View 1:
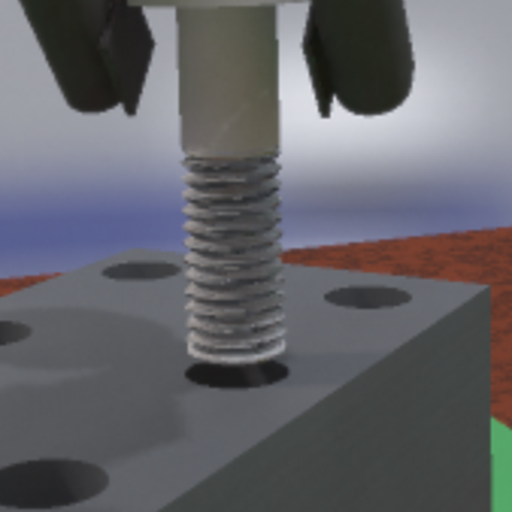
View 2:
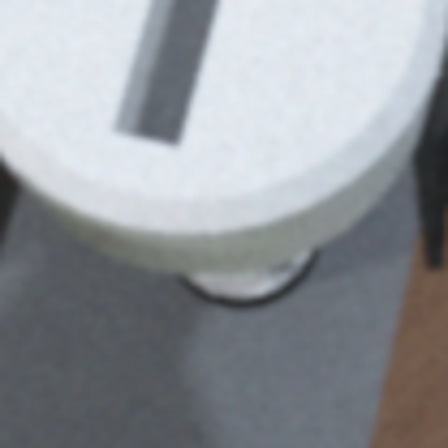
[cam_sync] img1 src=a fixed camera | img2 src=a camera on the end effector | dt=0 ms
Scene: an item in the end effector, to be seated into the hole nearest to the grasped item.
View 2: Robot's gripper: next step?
It's lined up and straight, so slide it straight in.
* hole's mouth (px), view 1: (237,372)
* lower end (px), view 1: (236,350)
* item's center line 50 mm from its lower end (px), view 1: (227,34)
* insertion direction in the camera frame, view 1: [0.03, 0.99, 0.11]
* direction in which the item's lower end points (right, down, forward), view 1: [0.03, 0.99, 0.11]
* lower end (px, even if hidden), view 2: (240,223)
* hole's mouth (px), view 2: (241,230)
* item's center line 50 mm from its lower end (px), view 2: (212,78)
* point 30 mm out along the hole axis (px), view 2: (228,159)
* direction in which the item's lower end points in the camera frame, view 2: [0.04, 0.29, 0.96]
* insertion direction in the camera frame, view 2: [0.04, 0.29, 0.96]
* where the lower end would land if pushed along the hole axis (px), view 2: (241,230)
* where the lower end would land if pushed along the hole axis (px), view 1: (237,372)
